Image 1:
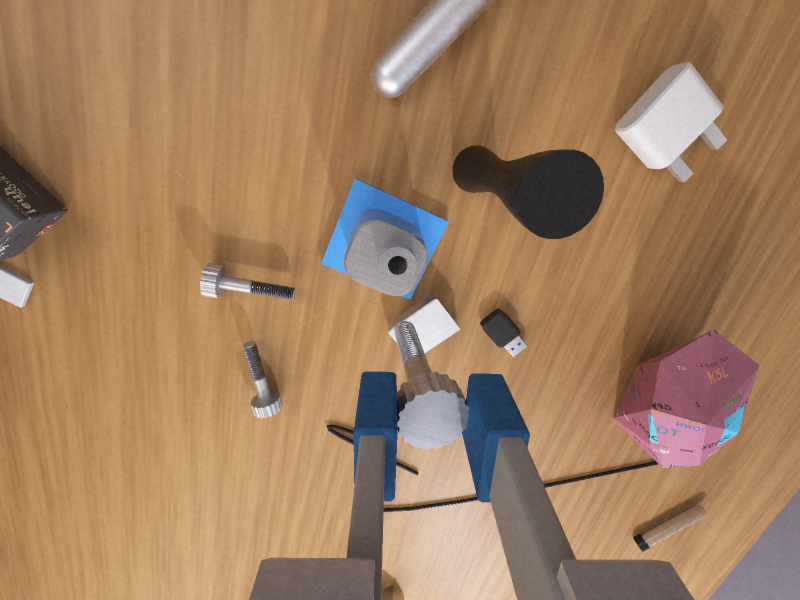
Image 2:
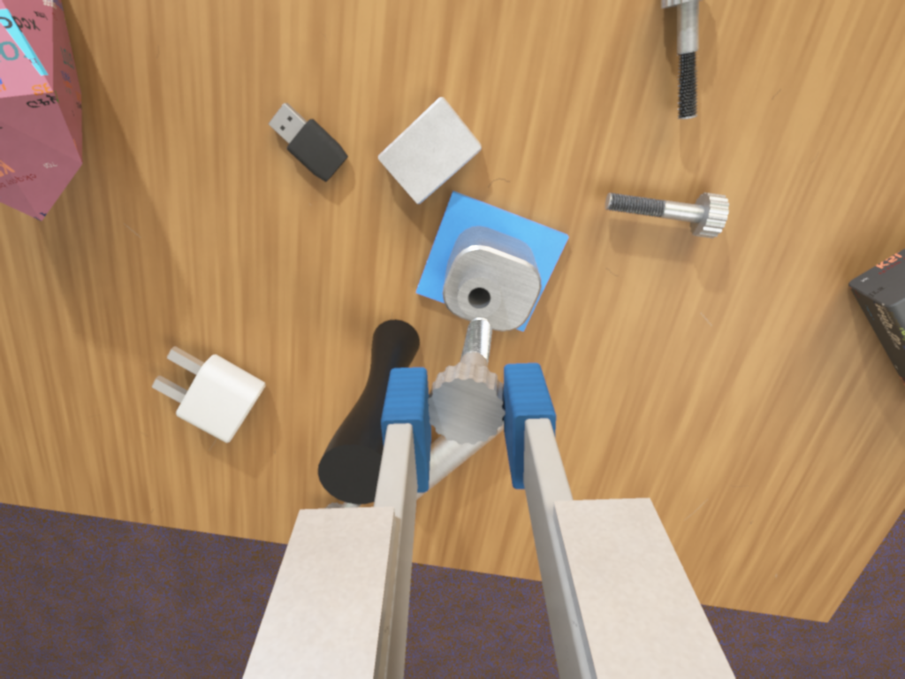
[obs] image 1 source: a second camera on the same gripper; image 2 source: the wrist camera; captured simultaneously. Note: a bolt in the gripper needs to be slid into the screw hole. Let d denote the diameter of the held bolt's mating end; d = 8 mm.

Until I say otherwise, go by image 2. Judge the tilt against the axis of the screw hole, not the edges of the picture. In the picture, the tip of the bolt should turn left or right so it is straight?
left
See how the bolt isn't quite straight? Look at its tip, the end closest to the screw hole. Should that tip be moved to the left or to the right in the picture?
Left
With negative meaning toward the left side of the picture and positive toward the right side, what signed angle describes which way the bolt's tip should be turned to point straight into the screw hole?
-4°
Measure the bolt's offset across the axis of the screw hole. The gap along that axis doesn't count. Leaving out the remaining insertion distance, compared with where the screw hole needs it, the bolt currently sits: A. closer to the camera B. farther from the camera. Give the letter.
A
